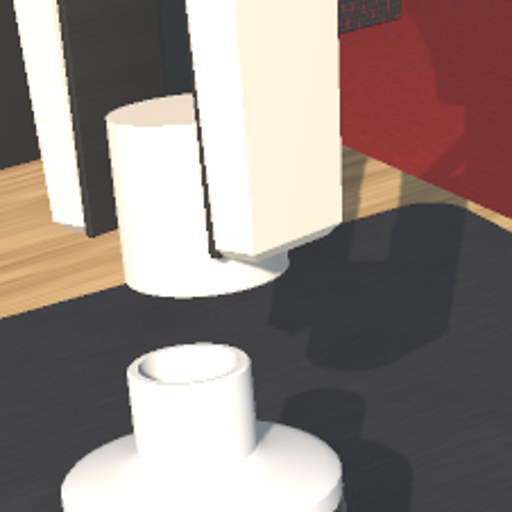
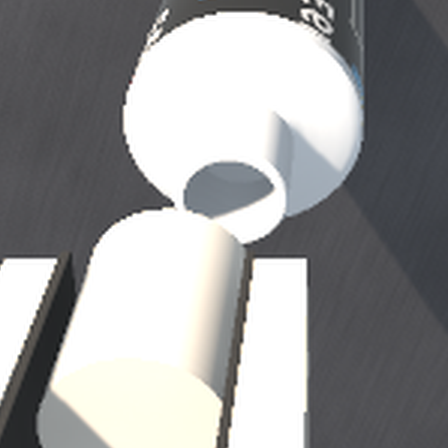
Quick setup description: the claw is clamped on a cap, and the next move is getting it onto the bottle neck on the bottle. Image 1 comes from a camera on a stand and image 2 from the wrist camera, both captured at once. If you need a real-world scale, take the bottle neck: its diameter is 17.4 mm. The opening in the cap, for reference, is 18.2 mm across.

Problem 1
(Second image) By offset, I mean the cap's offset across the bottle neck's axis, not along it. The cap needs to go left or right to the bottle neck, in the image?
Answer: Right
